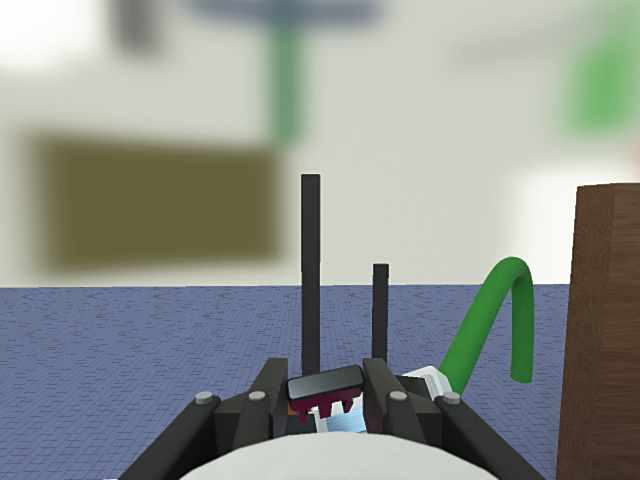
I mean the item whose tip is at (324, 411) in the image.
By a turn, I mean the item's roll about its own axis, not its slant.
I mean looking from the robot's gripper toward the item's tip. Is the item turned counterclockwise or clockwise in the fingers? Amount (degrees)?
12 degrees counterclockwise

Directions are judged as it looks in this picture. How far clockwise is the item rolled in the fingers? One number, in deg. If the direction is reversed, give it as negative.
-12
